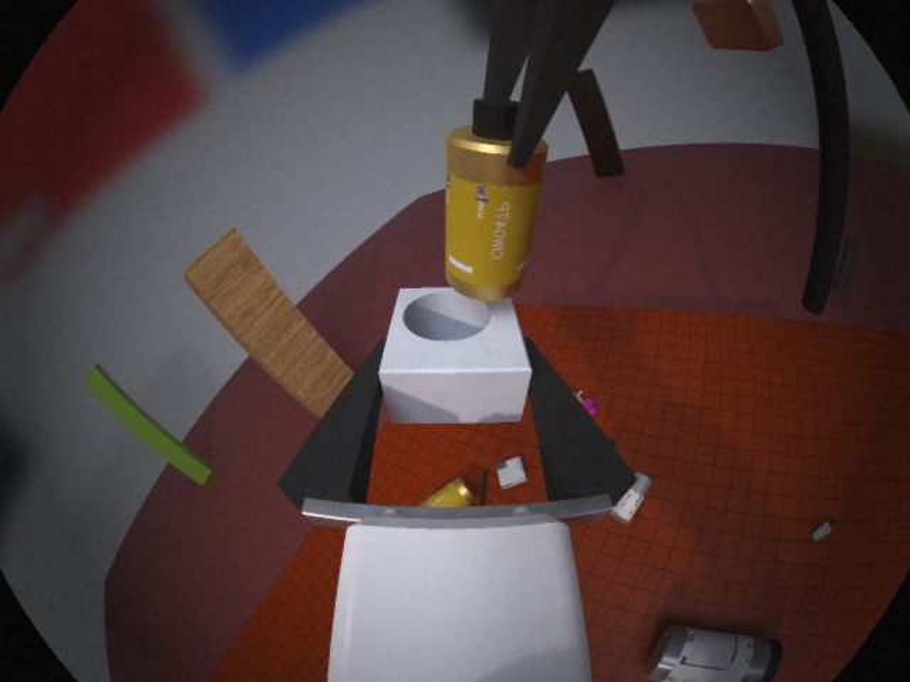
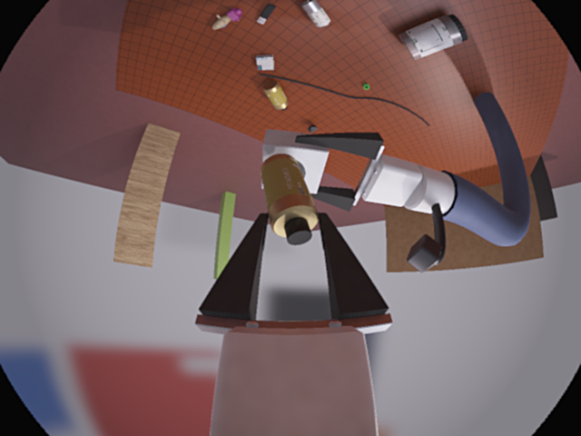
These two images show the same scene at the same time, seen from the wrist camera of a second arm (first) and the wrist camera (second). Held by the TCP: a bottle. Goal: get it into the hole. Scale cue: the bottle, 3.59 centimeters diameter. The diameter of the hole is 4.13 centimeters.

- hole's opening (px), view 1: (446, 313)
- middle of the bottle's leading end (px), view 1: (484, 277)
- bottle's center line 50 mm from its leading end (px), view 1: (494, 176)
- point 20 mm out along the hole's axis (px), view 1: (445, 275)
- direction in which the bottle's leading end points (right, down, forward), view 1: [-0.02, 0.62, 0.78]
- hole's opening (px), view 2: (286, 173)
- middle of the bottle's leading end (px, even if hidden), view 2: (279, 168)
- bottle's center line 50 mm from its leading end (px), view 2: (290, 207)
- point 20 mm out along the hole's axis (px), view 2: (285, 186)
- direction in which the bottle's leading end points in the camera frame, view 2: [-0.22, -0.77, 0.60]
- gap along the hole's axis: 14.4 mm
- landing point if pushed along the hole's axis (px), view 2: (279, 159)
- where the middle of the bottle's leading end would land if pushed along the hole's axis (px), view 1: (483, 303)

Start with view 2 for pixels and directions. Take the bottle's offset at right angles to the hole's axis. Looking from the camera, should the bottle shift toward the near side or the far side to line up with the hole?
Far side

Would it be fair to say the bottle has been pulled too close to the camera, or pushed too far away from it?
pulled

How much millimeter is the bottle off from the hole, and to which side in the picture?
7.3 mm to the left

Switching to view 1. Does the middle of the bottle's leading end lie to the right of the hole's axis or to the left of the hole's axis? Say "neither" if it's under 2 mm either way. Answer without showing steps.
right
